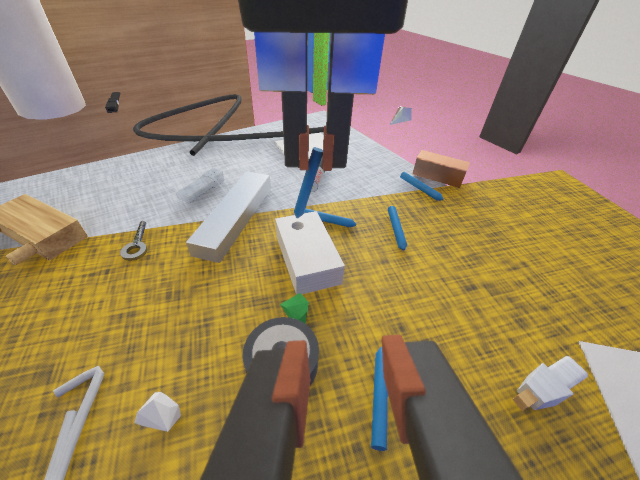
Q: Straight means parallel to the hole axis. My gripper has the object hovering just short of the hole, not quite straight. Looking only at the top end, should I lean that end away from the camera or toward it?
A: Toward the camera.
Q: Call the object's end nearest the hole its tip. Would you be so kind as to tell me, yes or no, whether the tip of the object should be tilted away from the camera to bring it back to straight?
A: Yes
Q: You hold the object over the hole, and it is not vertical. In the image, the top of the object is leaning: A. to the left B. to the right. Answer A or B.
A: B
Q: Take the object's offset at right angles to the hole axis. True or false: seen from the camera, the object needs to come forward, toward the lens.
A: False
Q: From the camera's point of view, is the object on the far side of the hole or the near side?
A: The near side
